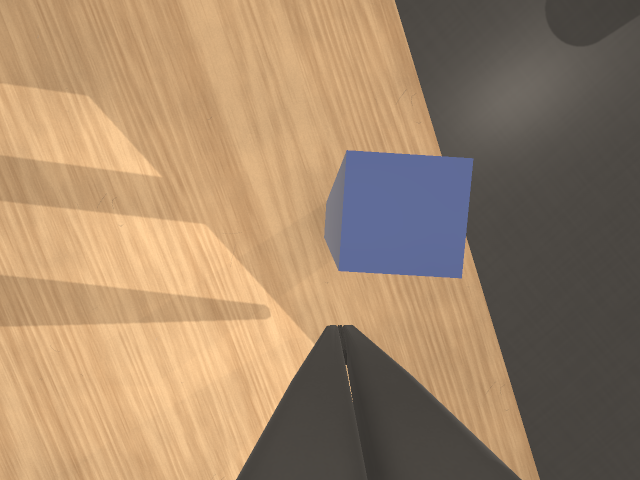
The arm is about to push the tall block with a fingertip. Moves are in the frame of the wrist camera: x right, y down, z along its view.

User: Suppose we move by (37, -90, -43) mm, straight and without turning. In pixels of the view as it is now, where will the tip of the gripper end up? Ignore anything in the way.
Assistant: (456, 113)

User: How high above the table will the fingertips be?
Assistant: 57 mm

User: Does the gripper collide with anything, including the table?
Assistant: Yes.

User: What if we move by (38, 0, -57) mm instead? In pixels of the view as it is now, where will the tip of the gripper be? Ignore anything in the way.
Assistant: (486, 400)
